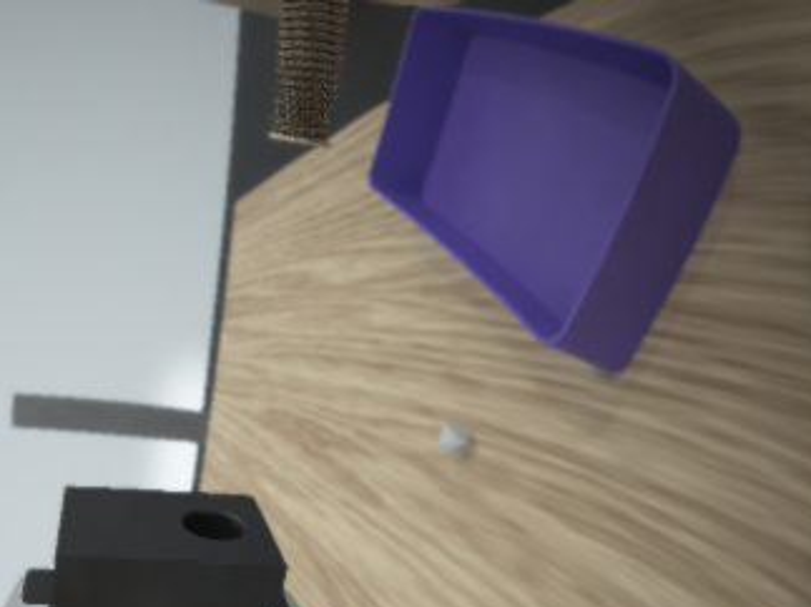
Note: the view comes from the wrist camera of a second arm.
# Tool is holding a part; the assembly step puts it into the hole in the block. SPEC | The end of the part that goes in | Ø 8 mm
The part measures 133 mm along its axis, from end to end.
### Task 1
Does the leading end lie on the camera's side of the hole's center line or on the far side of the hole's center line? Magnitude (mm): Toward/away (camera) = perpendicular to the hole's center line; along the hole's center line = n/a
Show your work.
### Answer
Leading end at [300, 142], hole at [214, 523]
Gap along the axis ≈ 55.5 mm
Pushed straight in, it lands at [251, 538]
Its miss has a component of 8.4 px towards the camera
Scale that way ≈ 3.0 px/mm
Offset = 8.4 / 3.0 = 2.8 mm
Answer: Camera's side, 2.8 mm
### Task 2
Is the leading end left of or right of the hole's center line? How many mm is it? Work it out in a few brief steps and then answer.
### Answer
Leading end at [300, 142], hole at [214, 523]
Gap along the axis ≈ 55.5 mm
Pushed straight in, it lands at [251, 538]
Its miss has a component of 39.0 px right
Scale that way ≈ 6.69 px/mm
Offset = 39.0 / 6.69 = 5.8 mm
Answer: Right, 5.8 mm
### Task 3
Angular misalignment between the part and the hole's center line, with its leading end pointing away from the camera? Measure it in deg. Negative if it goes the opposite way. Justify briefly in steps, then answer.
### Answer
If it were straight, the part would be seen about 100° from end-on
It's seen about 88° from end-on
Its tail end leans 100 - 88 = 12° towards the camera, so its leading end points away from the camera
Answer: 12
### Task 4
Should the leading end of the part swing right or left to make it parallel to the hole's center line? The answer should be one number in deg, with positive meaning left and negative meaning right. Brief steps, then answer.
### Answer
Leading end at [300, 142]
10 mm back along its center line: [308, 67]
If it were straight, that would be at [304, 69]
The difference has a component of 3.9 px right
At about 8.49 px/mm, that's 3.9 / 8.49 = 0.5 mm
Its tail end leans asin(0.5 / 10) = 3° that way, so its leading end points left
Answer: -3
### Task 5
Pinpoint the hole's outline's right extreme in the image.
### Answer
[244, 529]
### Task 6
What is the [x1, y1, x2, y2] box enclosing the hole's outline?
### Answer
[183, 509, 244, 538]
